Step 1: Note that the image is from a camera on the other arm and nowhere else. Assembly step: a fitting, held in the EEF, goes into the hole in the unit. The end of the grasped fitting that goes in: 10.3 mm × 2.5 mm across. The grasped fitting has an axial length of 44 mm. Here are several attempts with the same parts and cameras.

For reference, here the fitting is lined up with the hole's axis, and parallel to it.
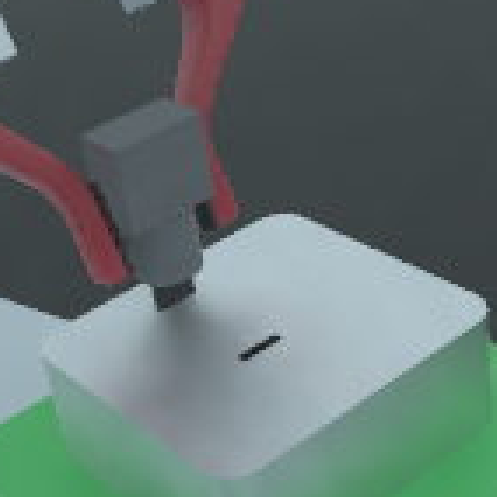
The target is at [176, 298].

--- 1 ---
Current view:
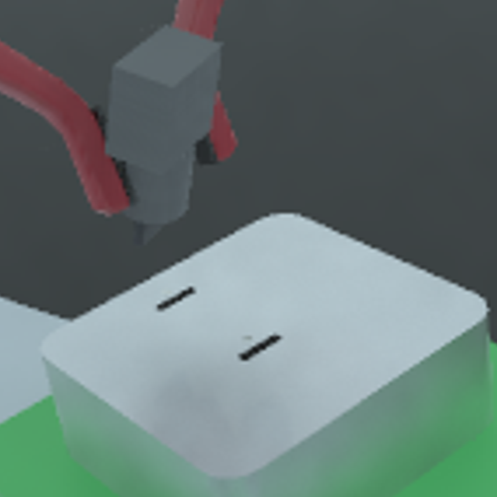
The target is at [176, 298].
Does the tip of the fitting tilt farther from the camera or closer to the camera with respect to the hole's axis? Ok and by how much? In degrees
Farther, 8.6 deg
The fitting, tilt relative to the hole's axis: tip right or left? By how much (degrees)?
Left, 15.0 deg
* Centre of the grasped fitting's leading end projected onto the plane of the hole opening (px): [163, 307]
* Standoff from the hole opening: 19.2 mm

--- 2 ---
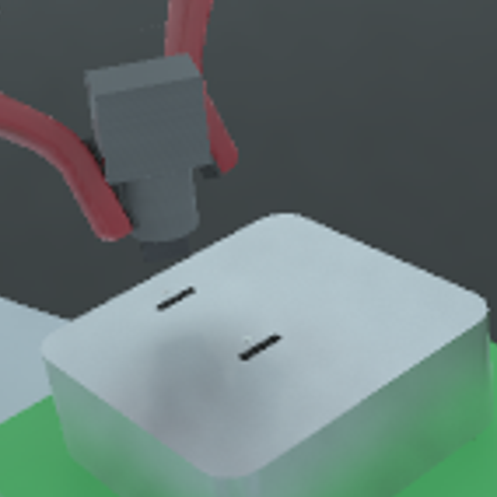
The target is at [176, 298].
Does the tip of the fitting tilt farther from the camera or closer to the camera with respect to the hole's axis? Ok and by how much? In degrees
Farther, 1.0 deg
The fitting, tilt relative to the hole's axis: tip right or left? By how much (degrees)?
Left, 3.2 deg
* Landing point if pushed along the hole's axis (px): [176, 298]
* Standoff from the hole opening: 11.2 mm

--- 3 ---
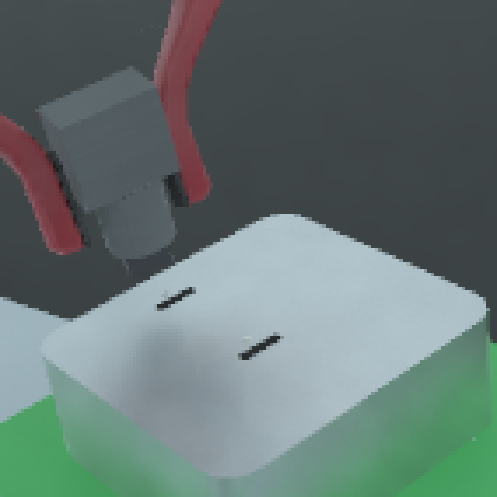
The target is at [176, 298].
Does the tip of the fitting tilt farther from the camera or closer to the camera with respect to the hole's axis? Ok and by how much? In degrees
Farther, 2.8 deg
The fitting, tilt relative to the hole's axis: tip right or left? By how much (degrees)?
Right, 4.7 deg
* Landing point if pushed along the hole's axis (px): [158, 301]
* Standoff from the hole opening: 8.7 mm

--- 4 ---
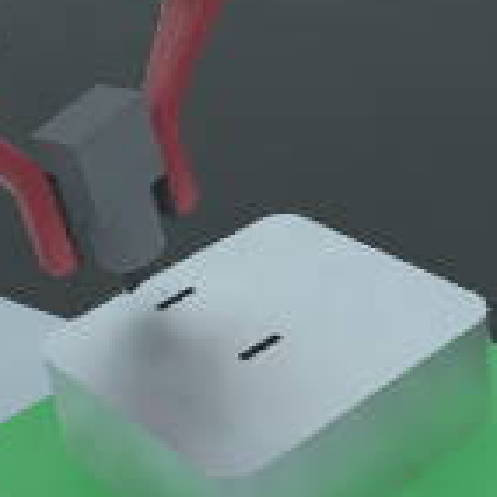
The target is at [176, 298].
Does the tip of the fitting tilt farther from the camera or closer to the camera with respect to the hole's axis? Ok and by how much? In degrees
Farther, 3.3 deg
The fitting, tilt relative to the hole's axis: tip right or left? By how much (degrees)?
Right, 4.9 deg
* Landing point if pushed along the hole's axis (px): [145, 296]
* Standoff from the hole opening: 4.5 mm

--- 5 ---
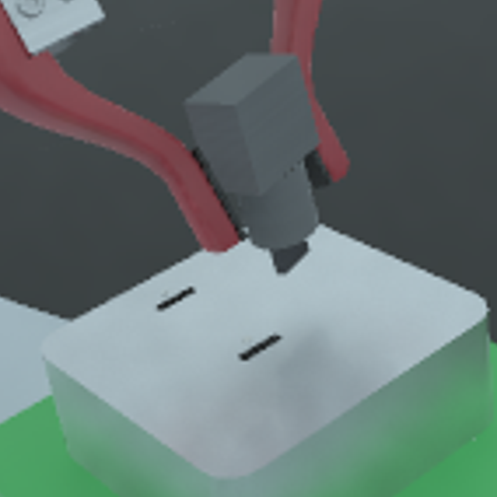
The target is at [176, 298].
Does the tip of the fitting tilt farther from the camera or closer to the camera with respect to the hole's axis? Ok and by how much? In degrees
Closer, 1.9 deg
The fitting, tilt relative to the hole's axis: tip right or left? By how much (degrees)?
Right, 6.3 deg
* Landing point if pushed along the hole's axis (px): [299, 301]
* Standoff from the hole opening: 10.0 mm

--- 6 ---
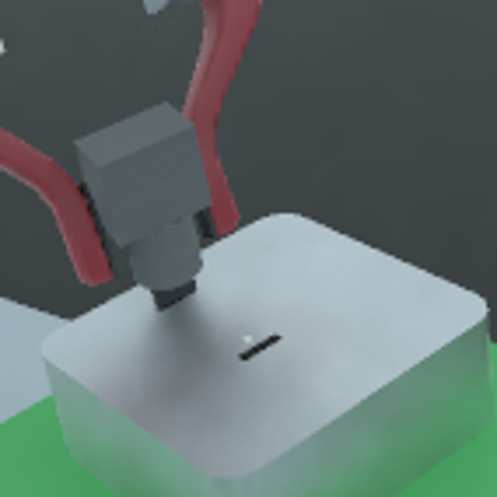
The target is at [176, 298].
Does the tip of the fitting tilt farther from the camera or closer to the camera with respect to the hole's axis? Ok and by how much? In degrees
Farther, 6.2 deg
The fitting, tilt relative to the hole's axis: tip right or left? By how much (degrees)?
Right, 2.4 deg
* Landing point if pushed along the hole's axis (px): [176, 299]
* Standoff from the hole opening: 0.6 mm
